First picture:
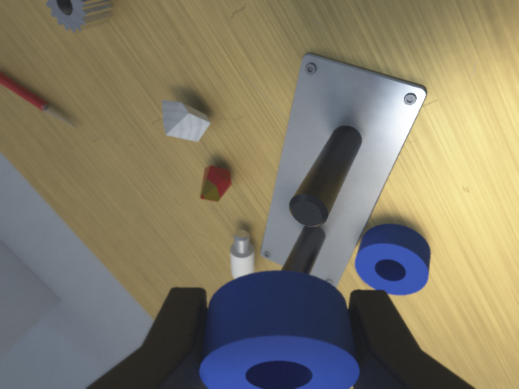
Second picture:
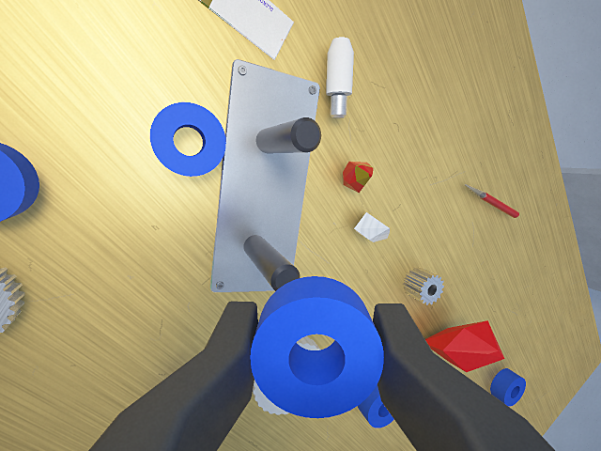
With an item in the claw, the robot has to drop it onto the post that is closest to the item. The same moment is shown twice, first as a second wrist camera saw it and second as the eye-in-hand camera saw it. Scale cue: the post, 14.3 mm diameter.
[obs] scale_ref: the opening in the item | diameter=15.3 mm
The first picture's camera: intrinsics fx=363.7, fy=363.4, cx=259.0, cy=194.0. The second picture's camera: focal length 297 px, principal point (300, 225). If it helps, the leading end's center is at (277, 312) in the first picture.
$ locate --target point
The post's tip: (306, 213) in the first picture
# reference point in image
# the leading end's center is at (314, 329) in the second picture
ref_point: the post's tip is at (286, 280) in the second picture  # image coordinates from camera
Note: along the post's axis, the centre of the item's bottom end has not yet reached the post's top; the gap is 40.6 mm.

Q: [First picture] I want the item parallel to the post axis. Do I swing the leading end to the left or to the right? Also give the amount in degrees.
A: Right, 23.4°

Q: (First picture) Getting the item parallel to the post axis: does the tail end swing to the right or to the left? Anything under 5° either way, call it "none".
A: Left

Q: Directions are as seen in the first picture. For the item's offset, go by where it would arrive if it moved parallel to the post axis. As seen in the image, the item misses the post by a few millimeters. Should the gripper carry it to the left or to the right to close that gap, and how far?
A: To the left, 5.5 mm

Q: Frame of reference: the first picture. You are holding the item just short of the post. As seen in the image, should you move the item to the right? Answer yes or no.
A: No
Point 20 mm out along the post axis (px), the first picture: (285, 252)
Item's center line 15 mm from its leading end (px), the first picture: (278, 371)
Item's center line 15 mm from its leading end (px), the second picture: (316, 357)
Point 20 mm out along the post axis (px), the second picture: (304, 299)
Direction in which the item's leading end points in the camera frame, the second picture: [0.01, -0.18, 0.98]
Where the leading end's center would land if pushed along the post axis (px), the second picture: (275, 281)
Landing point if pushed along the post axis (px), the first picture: (321, 219)
